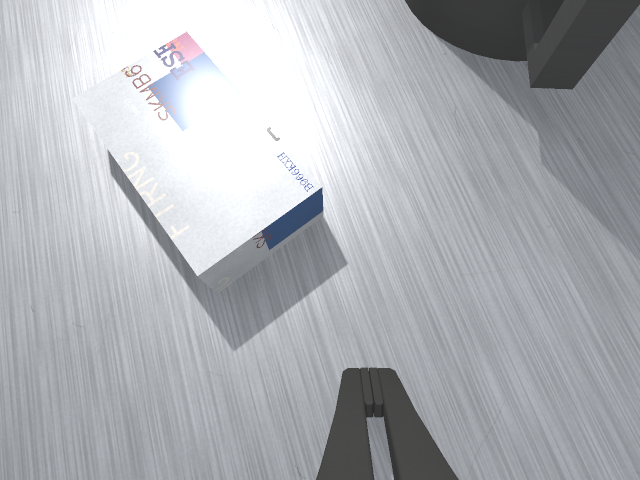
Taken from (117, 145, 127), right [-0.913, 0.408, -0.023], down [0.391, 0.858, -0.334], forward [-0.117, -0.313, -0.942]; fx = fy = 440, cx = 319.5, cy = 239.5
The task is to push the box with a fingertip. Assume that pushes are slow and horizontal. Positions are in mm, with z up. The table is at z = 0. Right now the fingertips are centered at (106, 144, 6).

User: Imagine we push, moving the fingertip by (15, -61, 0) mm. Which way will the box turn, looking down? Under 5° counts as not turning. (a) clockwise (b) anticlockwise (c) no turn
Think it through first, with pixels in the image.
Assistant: The push goes from (368, 373) to (235, 202).
In the image, it goes mostly up.
The center of mass is at (201, 159). Projected to the push's height, it's at (205, 165).
The push's line passes through the center of mass.
Pushing up, through the center of mass, slides it with almost no turn.
Answer: c
